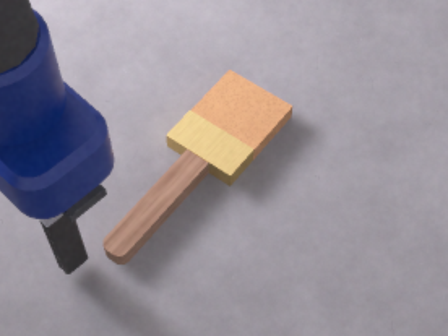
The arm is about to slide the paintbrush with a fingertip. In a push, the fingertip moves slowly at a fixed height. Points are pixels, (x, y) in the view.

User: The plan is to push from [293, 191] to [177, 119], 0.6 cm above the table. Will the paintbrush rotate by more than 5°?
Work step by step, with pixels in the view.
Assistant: In the view, it goes mostly left.
The center of mass is at [204, 153].
The push's line passes above the center of mass.
Pushing left, above the center of mass, turns it counterclockwise.
Answer: Yes.
